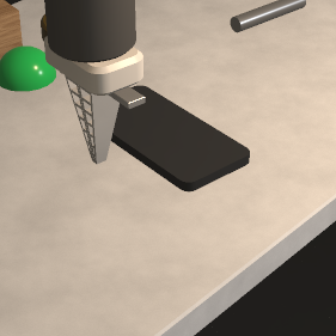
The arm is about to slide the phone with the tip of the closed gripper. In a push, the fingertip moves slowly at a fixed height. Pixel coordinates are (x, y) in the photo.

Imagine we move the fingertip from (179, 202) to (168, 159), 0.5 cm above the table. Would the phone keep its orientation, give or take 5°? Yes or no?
No
